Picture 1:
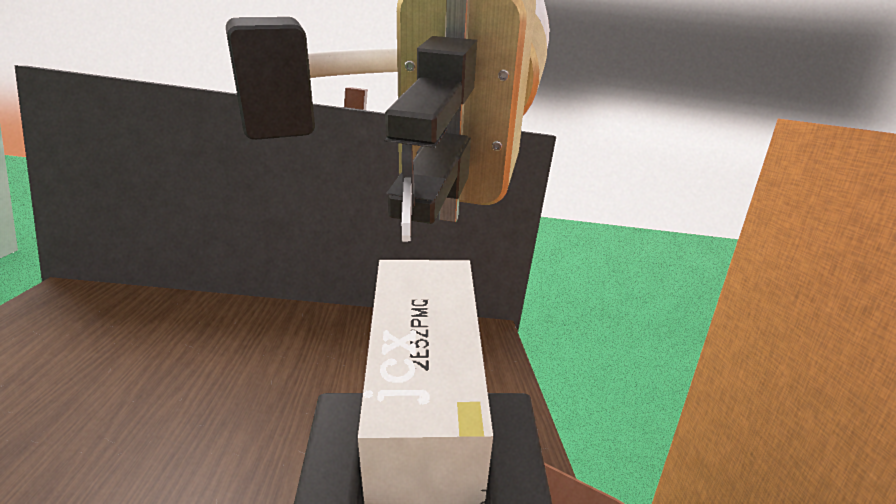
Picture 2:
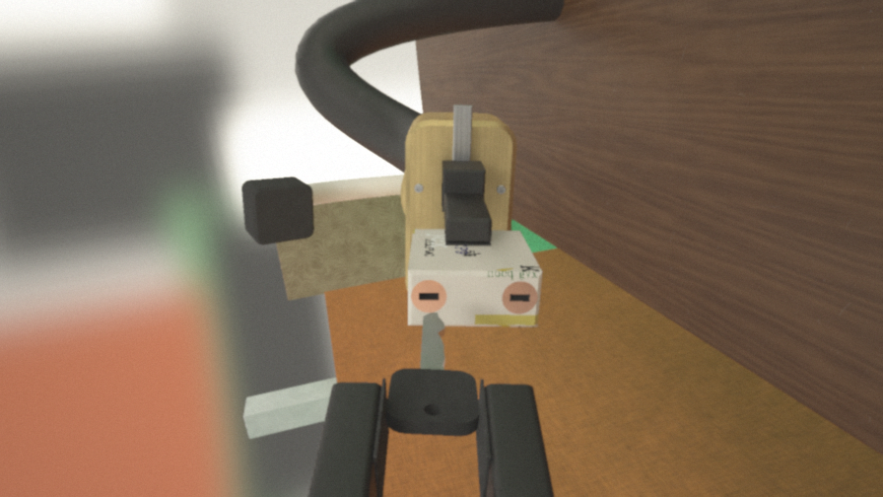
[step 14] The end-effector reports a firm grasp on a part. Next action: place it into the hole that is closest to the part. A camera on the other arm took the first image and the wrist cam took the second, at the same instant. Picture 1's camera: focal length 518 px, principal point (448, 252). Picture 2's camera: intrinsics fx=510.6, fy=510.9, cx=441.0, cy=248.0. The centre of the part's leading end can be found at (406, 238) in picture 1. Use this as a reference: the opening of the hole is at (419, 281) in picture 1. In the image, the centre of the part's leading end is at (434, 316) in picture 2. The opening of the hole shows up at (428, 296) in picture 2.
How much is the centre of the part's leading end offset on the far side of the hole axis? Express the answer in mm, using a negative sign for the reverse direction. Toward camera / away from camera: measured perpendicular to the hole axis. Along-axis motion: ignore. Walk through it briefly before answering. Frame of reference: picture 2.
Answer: Picture 2: tip at (434, 316), hole at (428, 296)
Picture 1: tip at (406, 238), hole at (419, 281)
Let g be the gap along the axis, d the offset away from picture 2's camera, and s the offset to the right in picture 2
s ≈ 1.8 mm
In picture 2 it looks 6.0 mm out along the axis: 0.41 g + 0.91 d - 0.01 s = 6.0
In picture 1 it looks 12.6 mm out along the axis: 0.6 g - 0.8 s = 12.6
Solving: g = 23.4 mm, d = -3.9 mm
Answer: -3.9
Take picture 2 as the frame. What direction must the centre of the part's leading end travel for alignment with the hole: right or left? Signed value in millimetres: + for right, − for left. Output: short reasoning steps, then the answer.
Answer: Tip at (434, 316), hole at (428, 296)
Gap along the axis ≈ 23.3 mm
Pushed straight in, it lands at (434, 286)
Its miss has a component of 5.1 px right
Scale that way ≈ 2.84 px/mm
Offset = 5.1 / 2.84 = 1.8 mm
Answer: -1.8
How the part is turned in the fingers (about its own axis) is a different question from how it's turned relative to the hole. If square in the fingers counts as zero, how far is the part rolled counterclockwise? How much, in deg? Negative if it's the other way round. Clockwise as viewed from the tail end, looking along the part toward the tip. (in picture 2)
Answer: -3
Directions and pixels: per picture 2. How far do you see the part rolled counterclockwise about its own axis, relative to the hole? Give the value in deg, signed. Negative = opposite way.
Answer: -2
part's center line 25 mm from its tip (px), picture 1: (407, 197)
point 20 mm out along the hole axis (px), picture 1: (419, 239)
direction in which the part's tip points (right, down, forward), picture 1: [0.05, 0.56, -0.83]
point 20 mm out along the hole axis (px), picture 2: (428, 322)
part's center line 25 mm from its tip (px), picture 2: (433, 358)
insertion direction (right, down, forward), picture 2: [-0.01, -0.32, 0.95]
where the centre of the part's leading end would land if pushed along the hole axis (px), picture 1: (403, 287)
